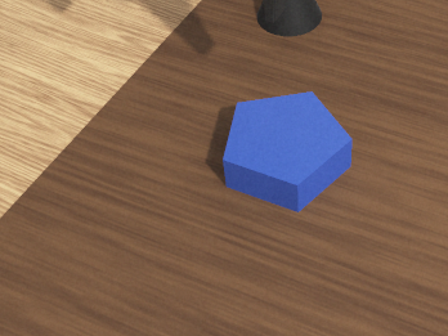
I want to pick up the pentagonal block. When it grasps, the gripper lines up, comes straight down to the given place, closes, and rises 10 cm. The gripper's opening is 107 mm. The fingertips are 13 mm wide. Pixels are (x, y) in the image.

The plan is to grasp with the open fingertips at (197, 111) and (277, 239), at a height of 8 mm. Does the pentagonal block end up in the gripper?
No
